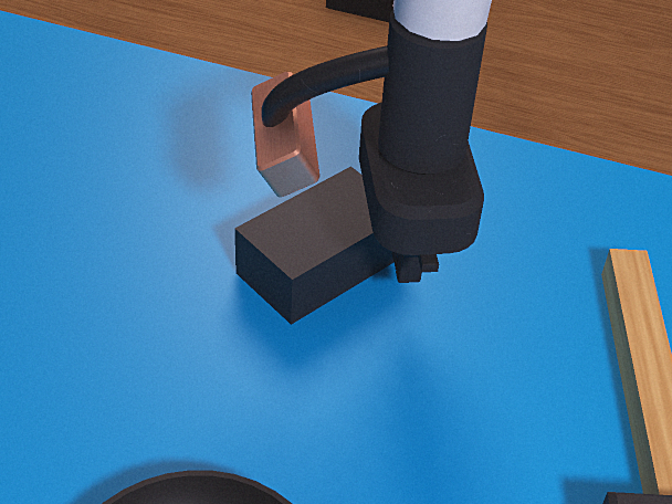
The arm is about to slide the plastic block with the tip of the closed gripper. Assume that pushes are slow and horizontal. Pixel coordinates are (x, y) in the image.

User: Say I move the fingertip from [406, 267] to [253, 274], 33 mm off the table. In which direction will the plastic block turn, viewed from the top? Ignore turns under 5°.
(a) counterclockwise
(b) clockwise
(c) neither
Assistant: b

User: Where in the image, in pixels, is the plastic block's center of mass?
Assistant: [322, 242]
